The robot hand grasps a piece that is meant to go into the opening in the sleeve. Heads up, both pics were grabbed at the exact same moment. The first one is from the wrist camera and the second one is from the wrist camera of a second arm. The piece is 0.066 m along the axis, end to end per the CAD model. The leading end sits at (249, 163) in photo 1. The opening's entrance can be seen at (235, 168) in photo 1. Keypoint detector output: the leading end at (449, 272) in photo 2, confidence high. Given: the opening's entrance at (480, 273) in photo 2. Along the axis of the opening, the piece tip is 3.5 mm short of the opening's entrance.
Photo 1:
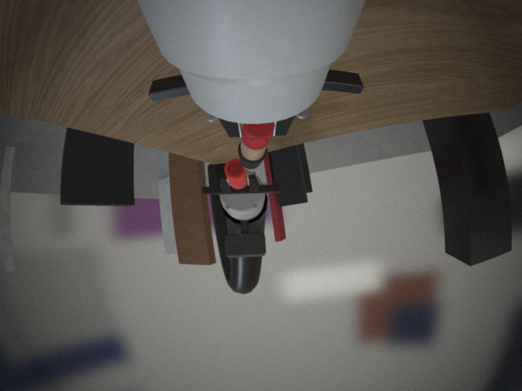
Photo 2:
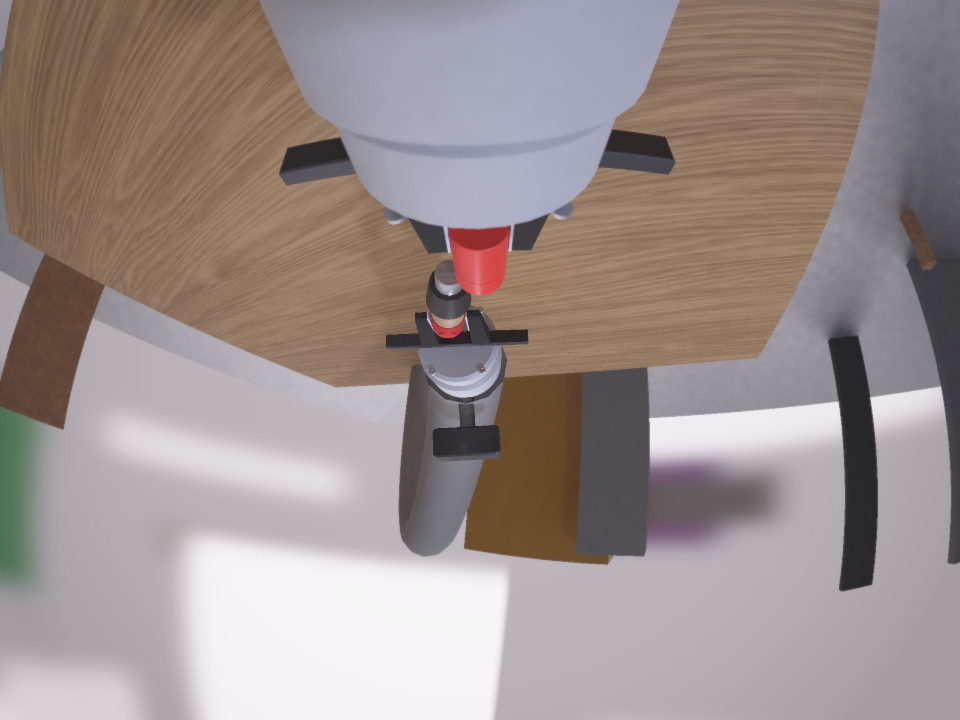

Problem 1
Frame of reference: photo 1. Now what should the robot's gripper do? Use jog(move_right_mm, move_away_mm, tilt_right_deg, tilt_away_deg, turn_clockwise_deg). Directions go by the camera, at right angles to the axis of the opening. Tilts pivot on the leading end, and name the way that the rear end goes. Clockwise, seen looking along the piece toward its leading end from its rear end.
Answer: jog(-13.1, -0.9, -6, 1, 0)
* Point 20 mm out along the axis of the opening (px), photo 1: (233, 159)
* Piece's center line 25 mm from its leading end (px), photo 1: (252, 151)
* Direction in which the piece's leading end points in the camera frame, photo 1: [-0.14, 0.21, 0.97]
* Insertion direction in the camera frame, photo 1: [-0.03, 0.22, 0.98]
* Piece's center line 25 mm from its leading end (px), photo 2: (448, 295)
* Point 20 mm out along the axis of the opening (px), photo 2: (480, 292)
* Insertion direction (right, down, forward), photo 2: [-0.01, -0.22, -0.98]
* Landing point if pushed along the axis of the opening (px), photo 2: (449, 268)
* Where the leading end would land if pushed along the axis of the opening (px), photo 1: (249, 165)
